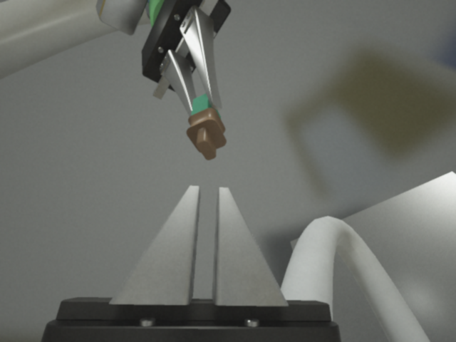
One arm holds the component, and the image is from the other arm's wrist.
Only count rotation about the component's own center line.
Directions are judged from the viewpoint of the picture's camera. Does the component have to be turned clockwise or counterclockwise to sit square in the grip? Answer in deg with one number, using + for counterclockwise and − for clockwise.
28

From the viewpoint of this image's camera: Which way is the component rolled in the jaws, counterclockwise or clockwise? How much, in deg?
Clockwise, 28 degrees

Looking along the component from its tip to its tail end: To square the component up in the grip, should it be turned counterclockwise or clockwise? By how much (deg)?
Counterclockwise, 28 degrees

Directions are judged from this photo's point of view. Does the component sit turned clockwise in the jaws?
Yes
